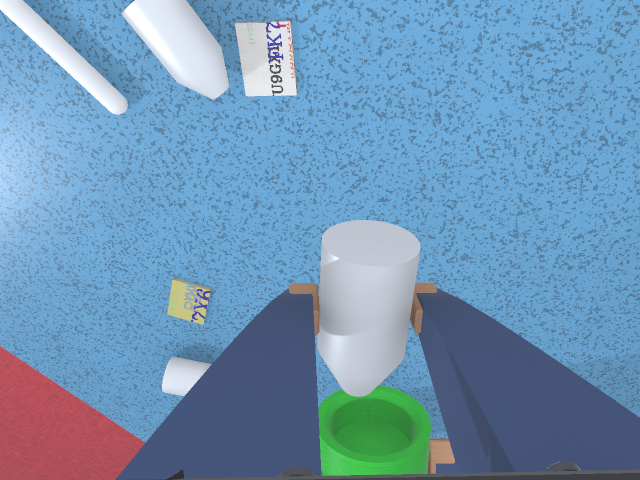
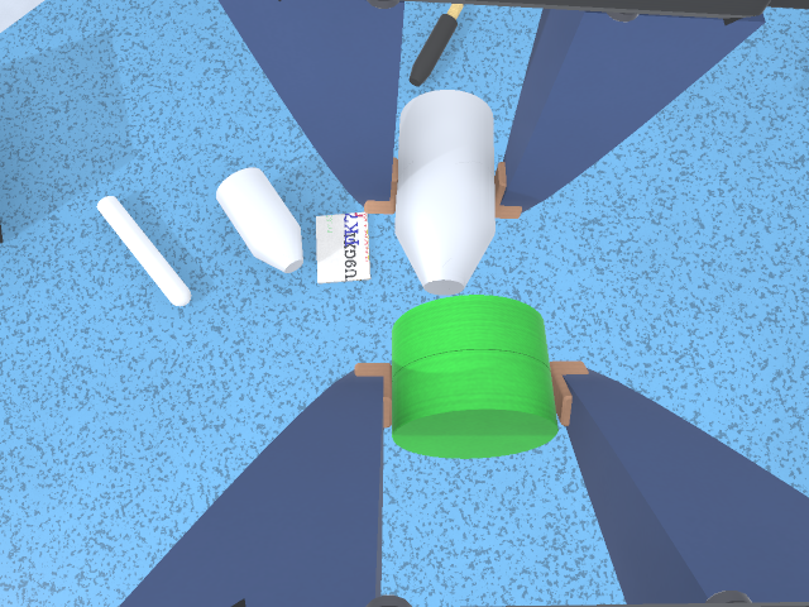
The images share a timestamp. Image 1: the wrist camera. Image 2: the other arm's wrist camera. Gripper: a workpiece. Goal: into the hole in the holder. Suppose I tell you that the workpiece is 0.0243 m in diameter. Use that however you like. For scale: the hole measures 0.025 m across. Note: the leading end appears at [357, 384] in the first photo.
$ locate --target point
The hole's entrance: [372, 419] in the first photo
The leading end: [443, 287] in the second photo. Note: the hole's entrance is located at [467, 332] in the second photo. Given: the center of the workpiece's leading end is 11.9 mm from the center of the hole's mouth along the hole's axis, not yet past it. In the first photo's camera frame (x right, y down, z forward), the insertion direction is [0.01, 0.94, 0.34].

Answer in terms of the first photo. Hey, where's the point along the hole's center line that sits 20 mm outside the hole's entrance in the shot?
[374, 361]

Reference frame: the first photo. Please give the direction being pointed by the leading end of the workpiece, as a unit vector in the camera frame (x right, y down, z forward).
[-0.04, 0.88, 0.47]

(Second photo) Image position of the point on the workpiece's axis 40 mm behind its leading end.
[446, 143]

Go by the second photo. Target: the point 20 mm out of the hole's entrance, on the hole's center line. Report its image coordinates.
[462, 257]

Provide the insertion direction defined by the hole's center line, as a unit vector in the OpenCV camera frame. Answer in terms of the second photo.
[0.01, 0.88, -0.48]

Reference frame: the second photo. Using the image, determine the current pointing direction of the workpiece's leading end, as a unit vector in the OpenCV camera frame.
[-0.04, 0.93, -0.36]

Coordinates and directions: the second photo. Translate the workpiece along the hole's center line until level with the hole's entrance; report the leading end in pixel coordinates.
[446, 333]

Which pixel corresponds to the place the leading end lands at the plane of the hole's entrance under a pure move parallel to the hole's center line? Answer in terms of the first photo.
[356, 418]

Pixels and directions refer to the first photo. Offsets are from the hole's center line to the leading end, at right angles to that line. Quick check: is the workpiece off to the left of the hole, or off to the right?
It's off to the left.

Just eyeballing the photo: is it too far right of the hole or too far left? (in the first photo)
It's too far left.

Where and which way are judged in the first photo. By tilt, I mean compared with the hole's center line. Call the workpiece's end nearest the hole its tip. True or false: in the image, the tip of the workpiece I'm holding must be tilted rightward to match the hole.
True

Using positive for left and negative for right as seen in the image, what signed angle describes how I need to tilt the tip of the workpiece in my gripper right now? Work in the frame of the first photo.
-3°

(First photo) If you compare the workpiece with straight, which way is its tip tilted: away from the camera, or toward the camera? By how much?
Away from the camera, 7 degrees

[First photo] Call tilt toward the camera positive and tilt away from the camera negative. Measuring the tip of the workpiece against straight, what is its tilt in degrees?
-7°

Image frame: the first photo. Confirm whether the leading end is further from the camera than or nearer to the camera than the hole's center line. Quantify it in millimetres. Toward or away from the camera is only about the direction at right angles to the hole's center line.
further, 0.1 mm
